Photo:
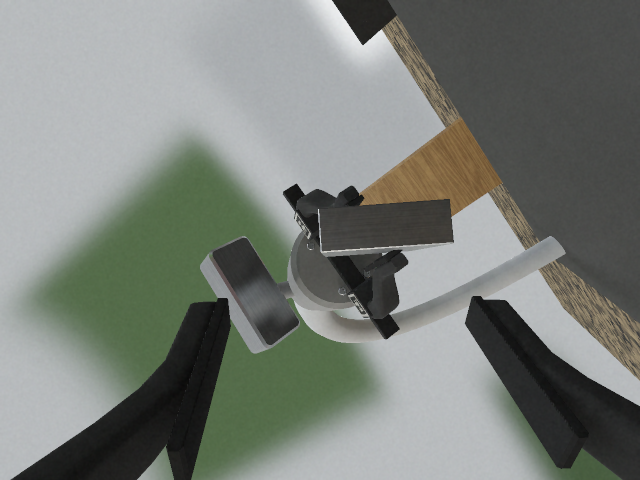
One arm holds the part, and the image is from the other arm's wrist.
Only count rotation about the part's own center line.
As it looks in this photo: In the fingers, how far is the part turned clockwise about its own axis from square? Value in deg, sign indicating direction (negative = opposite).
31.1

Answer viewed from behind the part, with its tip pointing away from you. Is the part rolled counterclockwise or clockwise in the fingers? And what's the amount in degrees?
31.1° counterclockwise
